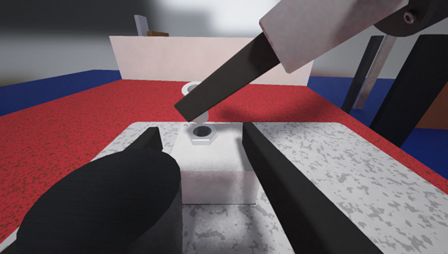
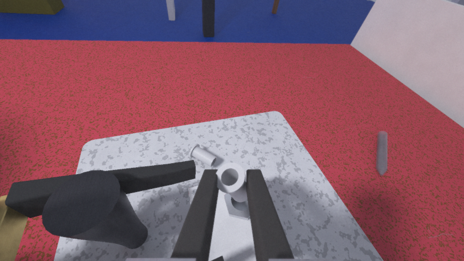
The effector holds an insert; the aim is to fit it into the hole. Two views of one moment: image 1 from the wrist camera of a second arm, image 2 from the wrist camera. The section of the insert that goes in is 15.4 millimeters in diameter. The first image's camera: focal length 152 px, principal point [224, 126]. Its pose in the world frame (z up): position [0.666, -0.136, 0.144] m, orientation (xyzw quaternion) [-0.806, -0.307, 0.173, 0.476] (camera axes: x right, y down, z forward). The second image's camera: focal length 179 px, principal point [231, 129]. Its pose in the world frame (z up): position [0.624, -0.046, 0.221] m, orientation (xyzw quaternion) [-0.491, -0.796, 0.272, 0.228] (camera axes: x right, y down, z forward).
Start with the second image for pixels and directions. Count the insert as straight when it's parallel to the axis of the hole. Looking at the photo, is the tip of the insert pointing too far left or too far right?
It's pointing too far right.

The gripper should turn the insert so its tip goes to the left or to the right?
So the tip goes to the left.
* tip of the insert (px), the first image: [200, 117]
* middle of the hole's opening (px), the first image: [202, 131]
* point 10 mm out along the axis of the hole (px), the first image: [201, 123]
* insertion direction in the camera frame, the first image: [-0.01, 0.82, 0.57]
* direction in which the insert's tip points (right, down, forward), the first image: [0.02, 0.64, 0.77]
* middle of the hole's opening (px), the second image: [241, 199]
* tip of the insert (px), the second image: [240, 192]
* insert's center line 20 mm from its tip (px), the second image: [234, 183]
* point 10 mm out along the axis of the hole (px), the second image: [242, 195]
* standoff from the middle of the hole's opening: 0.017 m
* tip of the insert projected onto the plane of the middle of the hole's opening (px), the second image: [240, 199]
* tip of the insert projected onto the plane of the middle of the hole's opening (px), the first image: [201, 132]

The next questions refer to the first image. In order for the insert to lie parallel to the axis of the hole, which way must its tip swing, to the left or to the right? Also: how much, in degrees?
left, 4 deg

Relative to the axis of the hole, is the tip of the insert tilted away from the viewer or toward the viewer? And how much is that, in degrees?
away, 15 deg

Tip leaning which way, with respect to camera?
Away from the camera.

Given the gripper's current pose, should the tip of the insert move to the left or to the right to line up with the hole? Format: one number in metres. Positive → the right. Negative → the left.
0.001
